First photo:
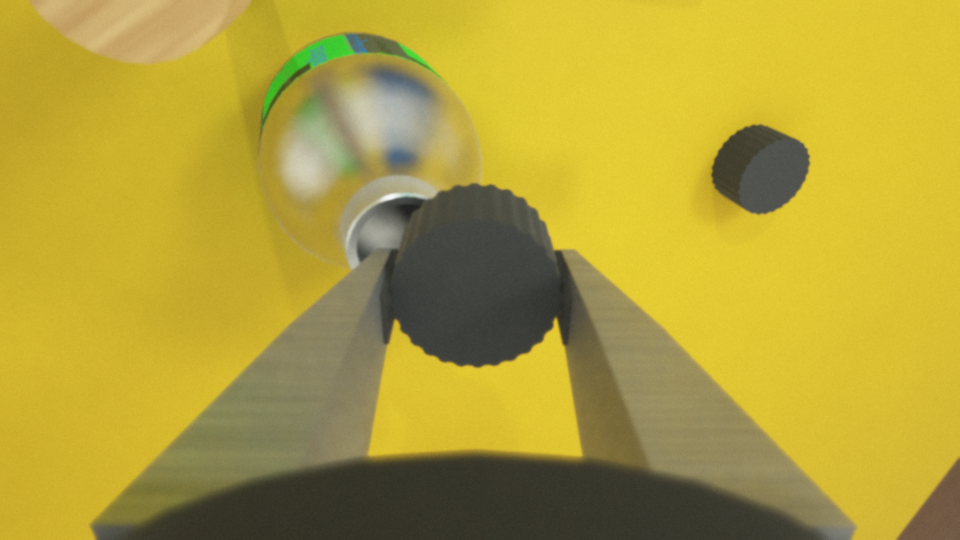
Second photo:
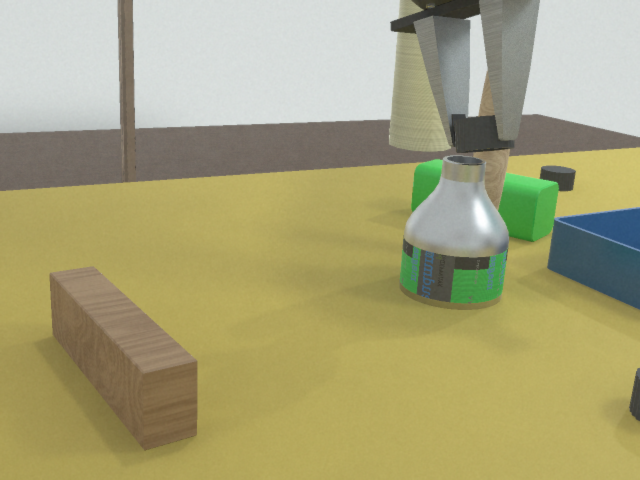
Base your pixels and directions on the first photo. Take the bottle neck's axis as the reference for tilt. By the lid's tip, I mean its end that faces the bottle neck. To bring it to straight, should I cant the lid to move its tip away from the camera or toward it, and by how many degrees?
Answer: Tip toward the camera, 9°
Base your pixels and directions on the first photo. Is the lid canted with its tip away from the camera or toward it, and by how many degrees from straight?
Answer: Tip away from the camera, 9°
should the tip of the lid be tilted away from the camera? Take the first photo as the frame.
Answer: no
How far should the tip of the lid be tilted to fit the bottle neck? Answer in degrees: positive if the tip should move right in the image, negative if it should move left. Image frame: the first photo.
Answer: -14°
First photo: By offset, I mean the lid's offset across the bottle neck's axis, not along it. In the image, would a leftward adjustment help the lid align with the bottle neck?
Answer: Yes
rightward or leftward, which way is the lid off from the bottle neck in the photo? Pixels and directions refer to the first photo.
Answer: rightward
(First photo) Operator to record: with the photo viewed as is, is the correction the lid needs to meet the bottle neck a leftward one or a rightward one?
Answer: Leftward
